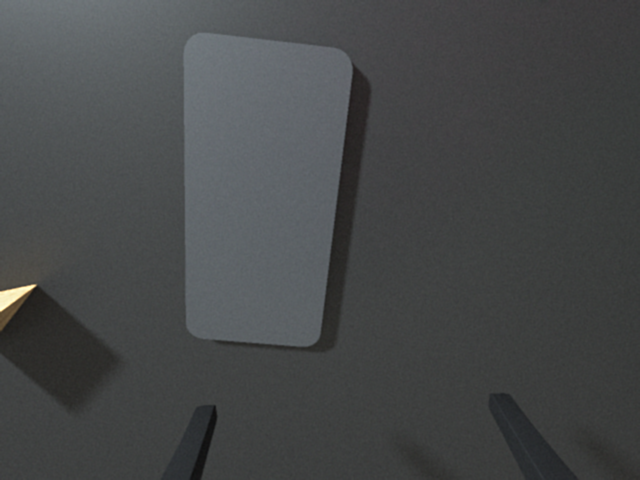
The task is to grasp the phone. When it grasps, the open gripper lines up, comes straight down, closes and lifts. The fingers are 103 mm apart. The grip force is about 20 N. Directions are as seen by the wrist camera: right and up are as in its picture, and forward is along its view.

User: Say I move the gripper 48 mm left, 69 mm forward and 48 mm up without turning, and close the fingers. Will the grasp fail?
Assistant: No.

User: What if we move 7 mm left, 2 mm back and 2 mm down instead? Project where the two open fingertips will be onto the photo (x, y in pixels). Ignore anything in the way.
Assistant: (196, 419) and (472, 407)

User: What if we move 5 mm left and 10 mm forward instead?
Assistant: (209, 400) and (465, 390)
